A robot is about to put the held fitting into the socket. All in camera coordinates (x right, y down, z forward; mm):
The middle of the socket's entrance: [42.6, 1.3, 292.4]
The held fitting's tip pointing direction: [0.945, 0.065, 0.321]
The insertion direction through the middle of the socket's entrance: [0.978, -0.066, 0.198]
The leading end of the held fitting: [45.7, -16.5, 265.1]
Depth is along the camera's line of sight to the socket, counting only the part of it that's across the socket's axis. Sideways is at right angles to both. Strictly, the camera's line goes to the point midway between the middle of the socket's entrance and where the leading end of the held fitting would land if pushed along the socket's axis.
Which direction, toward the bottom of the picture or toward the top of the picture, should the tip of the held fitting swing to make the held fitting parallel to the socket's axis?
Up

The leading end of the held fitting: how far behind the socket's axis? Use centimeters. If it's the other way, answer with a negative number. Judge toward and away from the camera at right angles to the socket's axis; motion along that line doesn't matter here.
-2.74

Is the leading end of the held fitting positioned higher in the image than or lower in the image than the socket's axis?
Higher

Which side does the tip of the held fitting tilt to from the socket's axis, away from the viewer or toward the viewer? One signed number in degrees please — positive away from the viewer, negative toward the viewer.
7
